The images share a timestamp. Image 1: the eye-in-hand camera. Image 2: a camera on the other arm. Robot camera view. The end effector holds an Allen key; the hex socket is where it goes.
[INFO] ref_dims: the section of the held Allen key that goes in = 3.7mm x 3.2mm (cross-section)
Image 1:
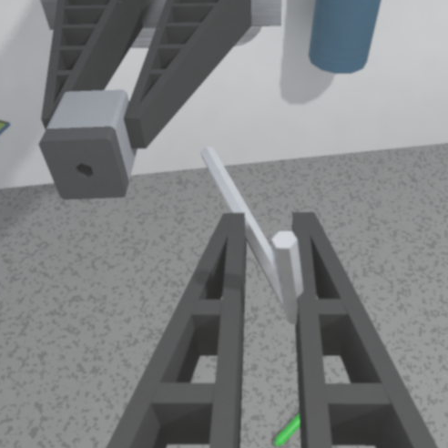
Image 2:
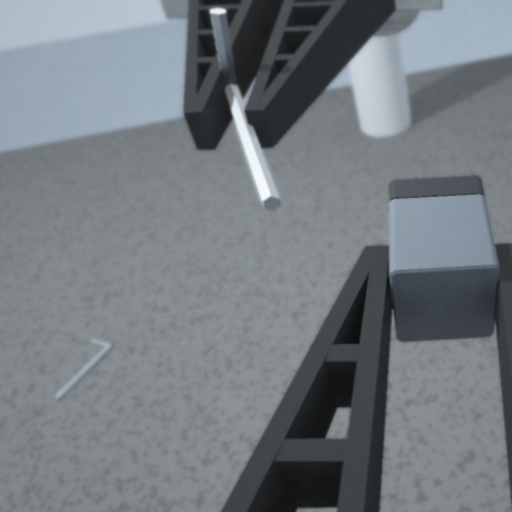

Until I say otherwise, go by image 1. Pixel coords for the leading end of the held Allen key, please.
[207, 152]

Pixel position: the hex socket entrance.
[84, 170]

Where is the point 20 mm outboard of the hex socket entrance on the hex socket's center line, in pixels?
[64, 226]

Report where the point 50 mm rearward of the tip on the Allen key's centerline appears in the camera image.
[293, 307]

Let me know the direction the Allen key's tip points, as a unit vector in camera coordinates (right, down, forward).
[-0.35, -0.66, 0.66]

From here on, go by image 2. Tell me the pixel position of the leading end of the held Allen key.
[271, 203]

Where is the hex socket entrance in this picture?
[436, 215]

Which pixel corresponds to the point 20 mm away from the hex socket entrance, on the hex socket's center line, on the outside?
[430, 158]

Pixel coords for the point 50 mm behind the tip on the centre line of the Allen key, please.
[231, 89]

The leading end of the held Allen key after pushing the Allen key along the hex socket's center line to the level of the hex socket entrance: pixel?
[271, 205]

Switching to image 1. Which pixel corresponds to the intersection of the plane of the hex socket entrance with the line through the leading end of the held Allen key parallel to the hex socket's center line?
[207, 150]

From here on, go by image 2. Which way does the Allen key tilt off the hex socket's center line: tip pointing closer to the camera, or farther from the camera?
closer

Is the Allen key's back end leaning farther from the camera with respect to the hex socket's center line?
yes

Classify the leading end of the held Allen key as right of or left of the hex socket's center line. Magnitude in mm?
left, 31.2 mm

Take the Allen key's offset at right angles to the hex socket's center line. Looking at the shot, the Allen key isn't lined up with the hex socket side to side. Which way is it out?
Left

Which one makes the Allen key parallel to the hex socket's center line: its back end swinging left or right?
right

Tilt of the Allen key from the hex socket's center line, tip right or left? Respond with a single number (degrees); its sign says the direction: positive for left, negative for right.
-19
